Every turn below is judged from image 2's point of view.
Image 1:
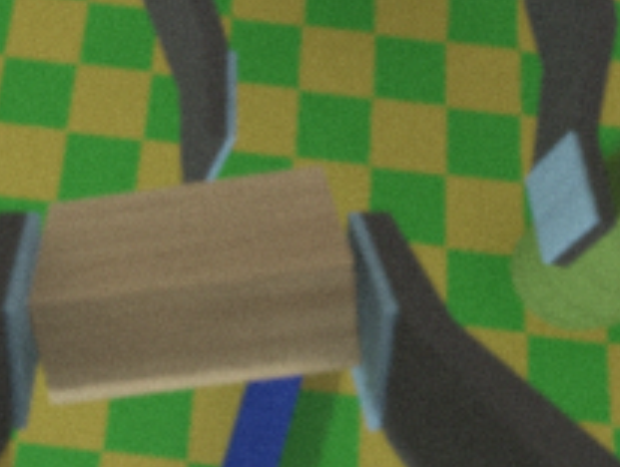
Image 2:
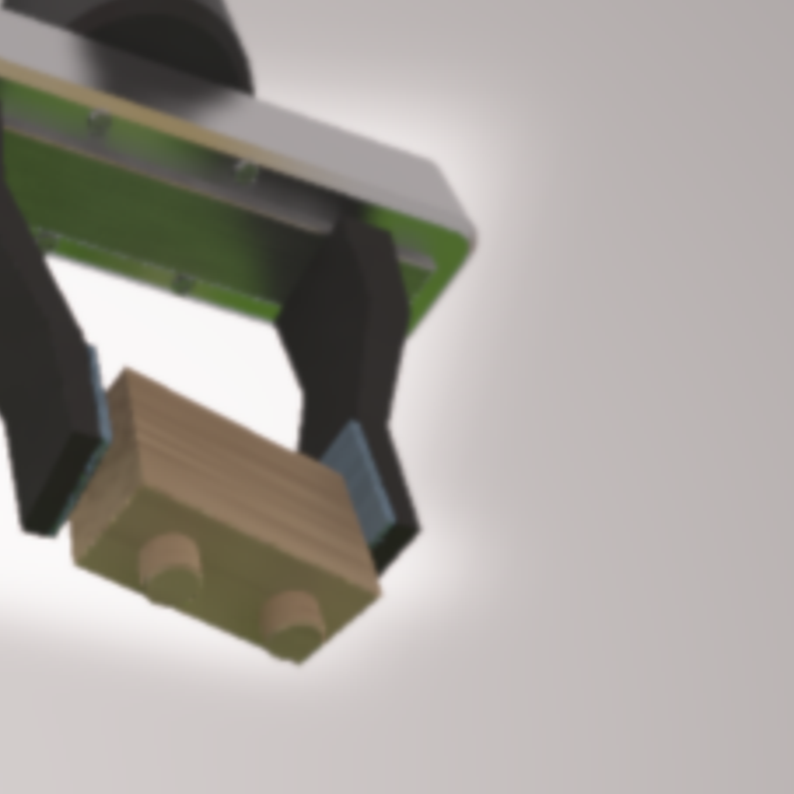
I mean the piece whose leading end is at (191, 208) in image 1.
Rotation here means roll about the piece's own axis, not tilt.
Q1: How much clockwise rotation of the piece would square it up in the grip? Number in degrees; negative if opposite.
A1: -9.5
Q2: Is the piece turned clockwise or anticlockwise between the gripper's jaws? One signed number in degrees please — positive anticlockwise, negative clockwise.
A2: -9.5
